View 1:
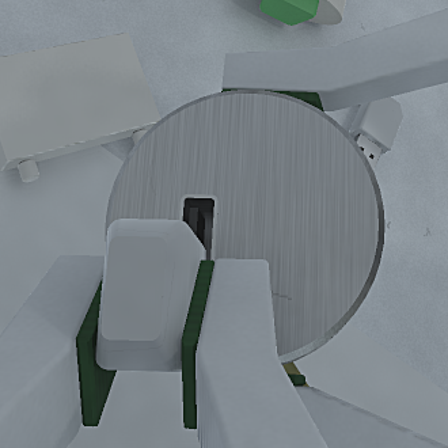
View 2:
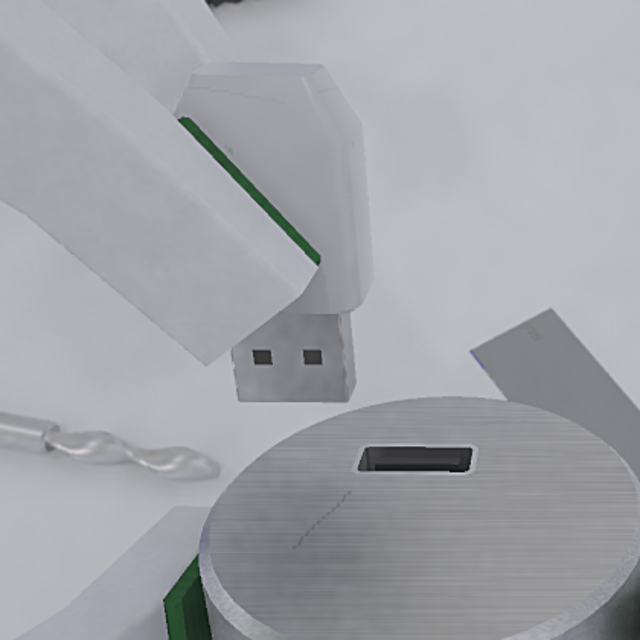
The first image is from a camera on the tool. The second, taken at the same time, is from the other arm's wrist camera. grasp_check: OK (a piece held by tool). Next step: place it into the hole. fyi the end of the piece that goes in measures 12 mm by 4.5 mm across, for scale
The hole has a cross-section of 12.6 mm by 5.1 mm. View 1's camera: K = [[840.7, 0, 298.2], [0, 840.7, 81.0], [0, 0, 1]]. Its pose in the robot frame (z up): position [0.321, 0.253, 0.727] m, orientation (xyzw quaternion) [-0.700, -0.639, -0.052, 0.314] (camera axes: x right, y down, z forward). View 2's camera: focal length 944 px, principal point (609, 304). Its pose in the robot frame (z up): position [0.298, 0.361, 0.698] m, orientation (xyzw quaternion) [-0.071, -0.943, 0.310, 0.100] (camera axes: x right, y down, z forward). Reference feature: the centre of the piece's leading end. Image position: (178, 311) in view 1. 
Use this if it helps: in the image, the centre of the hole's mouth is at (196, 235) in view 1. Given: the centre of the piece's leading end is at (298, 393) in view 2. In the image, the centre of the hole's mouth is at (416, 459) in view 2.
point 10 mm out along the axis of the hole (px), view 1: (189, 225)
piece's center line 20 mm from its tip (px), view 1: (157, 299)
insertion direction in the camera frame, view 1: [0.00, 0.33, 0.94]
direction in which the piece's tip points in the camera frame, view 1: [0.00, 0.33, 0.94]
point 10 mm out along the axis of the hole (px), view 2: (411, 382)
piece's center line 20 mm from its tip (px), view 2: (278, 223)
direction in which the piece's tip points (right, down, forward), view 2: [-0.03, 0.91, 0.41]
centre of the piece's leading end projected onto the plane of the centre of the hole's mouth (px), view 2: (306, 454)
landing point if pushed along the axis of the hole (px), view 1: (185, 315)

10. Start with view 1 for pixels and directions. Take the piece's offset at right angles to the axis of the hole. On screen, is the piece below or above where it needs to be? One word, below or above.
below

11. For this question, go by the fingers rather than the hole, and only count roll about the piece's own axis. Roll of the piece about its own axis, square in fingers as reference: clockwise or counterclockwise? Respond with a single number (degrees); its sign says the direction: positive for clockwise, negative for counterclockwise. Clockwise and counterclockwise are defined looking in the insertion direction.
0

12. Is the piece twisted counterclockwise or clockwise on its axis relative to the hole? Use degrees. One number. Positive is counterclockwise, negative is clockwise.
0

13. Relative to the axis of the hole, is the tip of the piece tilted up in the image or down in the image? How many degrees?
0 degrees

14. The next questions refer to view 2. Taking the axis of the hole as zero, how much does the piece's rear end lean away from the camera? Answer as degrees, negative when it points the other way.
0
